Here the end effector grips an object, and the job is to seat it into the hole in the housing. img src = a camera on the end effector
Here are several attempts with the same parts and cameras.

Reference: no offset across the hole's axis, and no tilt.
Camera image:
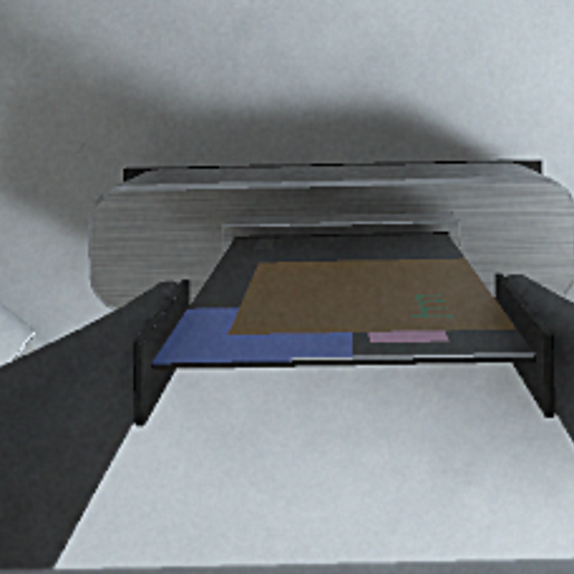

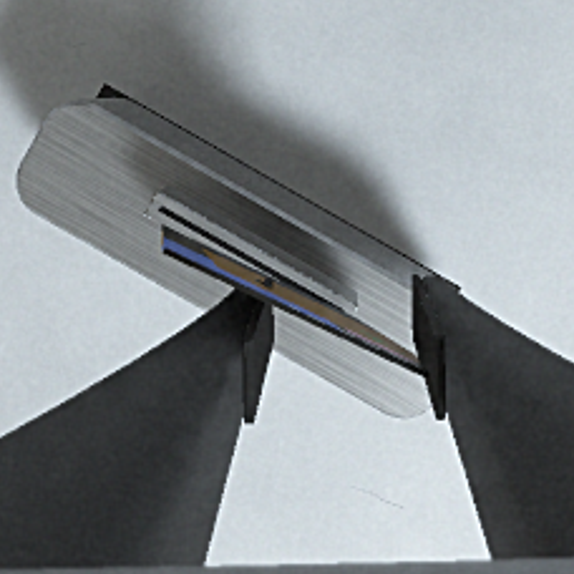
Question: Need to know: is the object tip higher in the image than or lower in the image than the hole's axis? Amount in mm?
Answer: lower, 1.6 mm
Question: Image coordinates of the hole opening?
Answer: (251, 260)
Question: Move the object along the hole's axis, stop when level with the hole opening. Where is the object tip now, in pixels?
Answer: (261, 266)
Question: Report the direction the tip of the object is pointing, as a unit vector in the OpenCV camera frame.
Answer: [-0.23, 0.13, 0.96]
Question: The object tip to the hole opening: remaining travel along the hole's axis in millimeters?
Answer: Hard to tell from nearly end-on: about 4 to 25 mm. A look from the side would help.

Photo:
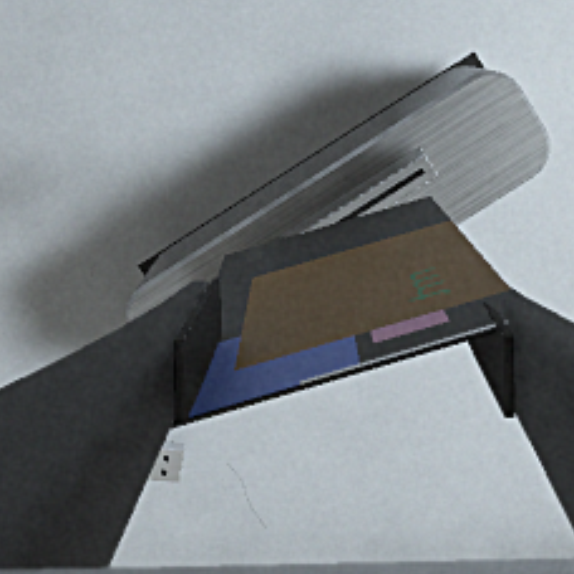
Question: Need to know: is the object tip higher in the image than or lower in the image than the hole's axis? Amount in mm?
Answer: higher, 2.7 mm
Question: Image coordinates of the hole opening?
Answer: (337, 224)
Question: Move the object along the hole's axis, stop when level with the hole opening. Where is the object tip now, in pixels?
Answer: (327, 214)
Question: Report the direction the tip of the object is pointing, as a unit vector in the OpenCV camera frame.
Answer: [-0.05, -0.06, 1.00]
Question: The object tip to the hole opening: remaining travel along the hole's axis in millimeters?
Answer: Hard to tell from nearly end-on: about 10 to 32 mm. A look from the side would help.

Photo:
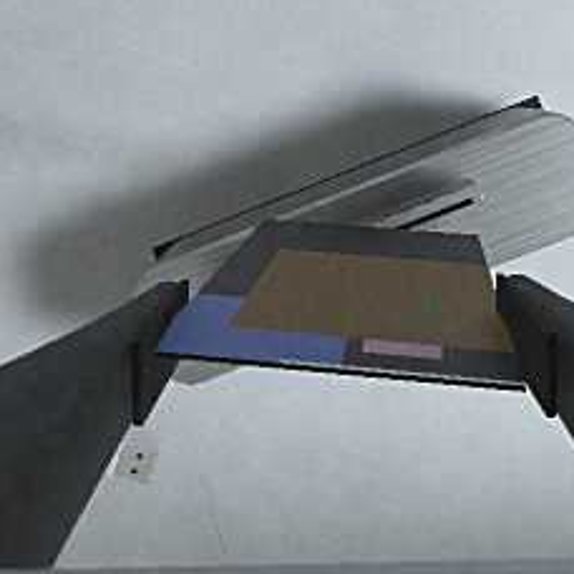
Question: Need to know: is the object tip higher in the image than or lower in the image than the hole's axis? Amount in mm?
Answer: higher, 3.5 mm
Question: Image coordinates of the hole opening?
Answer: (373, 239)
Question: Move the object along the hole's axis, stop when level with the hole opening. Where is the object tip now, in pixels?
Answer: (369, 226)
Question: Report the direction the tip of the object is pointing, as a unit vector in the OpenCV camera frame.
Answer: [0.10, -0.05, 0.99]
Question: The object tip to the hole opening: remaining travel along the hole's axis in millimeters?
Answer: Hard to tell from nearly end-on: about 0 to 21 mm. A look from the side would help.
